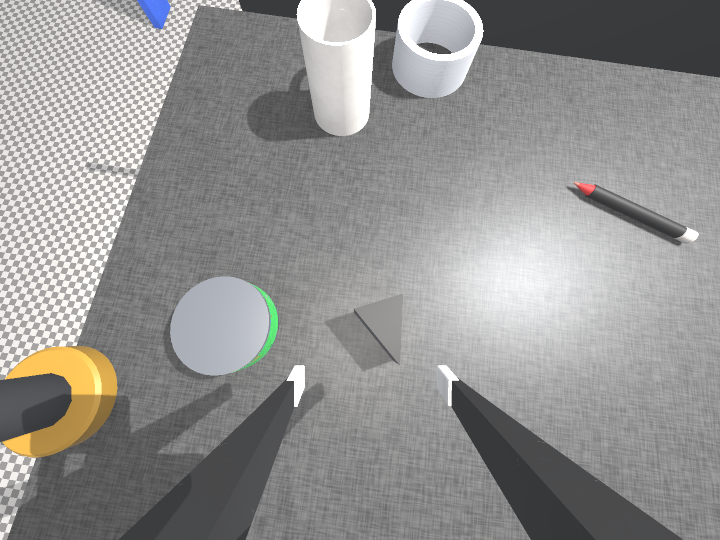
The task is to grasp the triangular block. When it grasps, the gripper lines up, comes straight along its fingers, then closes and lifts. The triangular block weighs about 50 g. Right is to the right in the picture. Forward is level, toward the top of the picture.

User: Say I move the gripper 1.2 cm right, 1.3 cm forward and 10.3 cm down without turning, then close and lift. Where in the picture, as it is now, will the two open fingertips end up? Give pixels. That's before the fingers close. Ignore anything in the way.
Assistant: (337, 345) and (417, 345)

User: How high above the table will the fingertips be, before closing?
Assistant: 1.5 cm

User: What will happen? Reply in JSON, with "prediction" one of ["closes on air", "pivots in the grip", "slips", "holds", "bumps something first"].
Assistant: {"prediction": "holds"}

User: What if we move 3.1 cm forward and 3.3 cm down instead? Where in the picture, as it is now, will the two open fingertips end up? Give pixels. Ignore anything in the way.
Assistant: (314, 323) and (420, 323)

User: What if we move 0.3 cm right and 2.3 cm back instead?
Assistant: (307, 420) and (443, 420)
